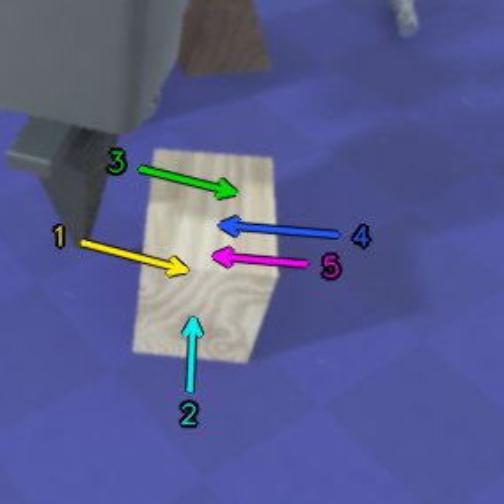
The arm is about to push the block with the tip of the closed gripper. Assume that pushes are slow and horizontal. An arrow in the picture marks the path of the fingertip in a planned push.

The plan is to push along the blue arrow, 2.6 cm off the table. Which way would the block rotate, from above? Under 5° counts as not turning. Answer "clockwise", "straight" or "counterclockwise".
counterclockwise
